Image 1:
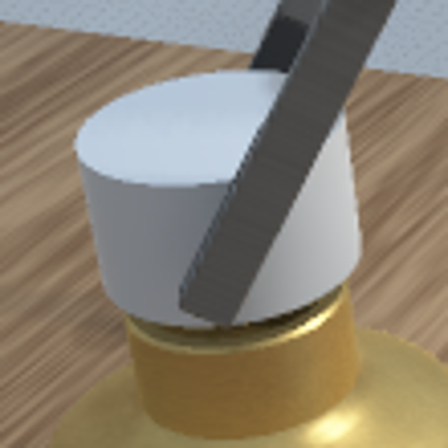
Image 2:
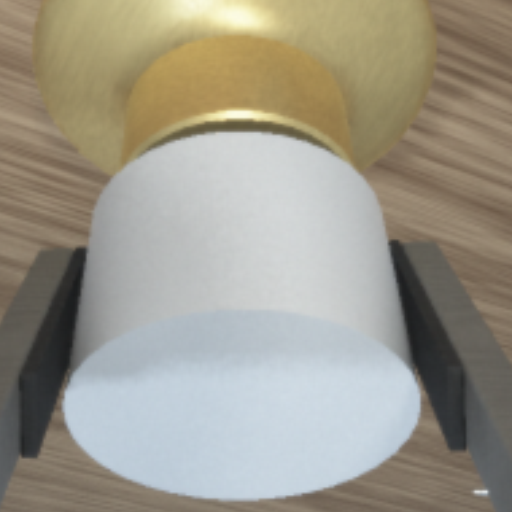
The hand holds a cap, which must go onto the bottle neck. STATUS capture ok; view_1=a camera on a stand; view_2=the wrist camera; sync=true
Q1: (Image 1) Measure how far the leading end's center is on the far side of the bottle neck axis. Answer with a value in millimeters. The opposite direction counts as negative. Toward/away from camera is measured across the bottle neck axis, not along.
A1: 0.2

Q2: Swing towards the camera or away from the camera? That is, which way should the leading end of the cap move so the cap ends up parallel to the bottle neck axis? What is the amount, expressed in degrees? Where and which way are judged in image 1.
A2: 0 degrees
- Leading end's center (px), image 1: (232, 261)
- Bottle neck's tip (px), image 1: (235, 290)
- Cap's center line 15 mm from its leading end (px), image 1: (220, 185)
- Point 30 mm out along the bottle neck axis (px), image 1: (211, 139)
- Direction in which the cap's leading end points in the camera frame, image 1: [0.07, 0.88, 0.48]
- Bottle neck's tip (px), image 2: (237, 202)
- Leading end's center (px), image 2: (236, 232)
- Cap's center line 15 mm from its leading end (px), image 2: (239, 325)
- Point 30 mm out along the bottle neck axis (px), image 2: (243, 395)
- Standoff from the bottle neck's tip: 5.8 mm
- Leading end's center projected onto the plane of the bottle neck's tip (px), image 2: (236, 201)
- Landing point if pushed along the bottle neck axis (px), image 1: (237, 290)
